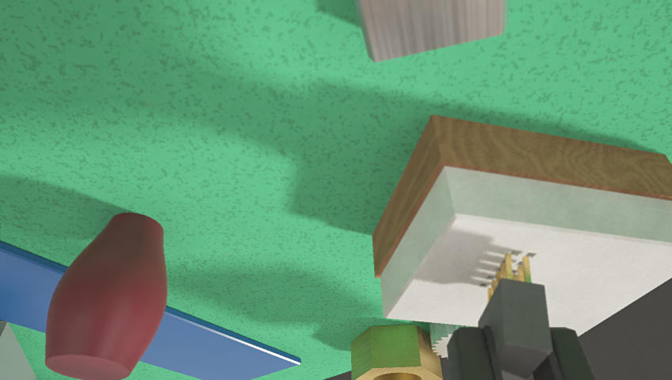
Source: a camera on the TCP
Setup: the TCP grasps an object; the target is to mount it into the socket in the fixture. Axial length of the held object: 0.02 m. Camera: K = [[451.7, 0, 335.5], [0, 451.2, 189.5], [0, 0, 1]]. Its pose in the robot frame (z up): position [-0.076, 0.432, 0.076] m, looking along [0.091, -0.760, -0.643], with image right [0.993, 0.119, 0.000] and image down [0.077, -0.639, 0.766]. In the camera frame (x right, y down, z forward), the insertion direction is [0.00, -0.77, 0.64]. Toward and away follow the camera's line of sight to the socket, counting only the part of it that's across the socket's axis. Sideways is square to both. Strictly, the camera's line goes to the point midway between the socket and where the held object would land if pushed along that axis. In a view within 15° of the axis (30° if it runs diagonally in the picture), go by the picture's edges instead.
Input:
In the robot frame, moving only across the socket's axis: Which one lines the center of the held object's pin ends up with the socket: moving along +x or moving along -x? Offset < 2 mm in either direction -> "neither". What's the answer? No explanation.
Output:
neither

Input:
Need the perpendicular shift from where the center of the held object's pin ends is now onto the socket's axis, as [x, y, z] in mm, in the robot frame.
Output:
[0.0, -0.1, 0.0]

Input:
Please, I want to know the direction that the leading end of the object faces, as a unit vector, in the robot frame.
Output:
[0.20, -0.01, -0.98]

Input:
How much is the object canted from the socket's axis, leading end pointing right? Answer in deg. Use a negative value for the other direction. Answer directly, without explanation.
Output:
10

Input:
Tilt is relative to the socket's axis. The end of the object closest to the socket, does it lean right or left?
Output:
It leans right.

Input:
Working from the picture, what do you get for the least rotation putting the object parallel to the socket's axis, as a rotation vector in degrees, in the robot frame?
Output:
[0, 11, 0]

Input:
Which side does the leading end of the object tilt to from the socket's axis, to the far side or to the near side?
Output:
Far side

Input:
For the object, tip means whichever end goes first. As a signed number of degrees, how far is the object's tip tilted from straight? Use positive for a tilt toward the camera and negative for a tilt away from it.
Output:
-6°

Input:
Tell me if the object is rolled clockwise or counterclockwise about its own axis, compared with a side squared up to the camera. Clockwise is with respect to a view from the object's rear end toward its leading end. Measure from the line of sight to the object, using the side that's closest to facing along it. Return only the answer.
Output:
Clockwise

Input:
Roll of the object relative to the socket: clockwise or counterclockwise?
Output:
Counterclockwise

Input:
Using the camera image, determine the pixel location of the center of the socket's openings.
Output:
(505, 271)

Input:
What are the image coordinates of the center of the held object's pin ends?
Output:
(506, 274)

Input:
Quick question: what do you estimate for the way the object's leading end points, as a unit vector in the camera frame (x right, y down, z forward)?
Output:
[0.20, -0.73, 0.65]

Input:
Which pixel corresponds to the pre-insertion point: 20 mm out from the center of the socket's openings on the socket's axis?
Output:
(531, 364)

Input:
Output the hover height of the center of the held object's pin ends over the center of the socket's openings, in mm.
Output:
0.8 mm

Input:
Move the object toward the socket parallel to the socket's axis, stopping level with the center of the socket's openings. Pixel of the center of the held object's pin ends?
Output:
(505, 270)

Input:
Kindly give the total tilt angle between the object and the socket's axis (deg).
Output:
11°
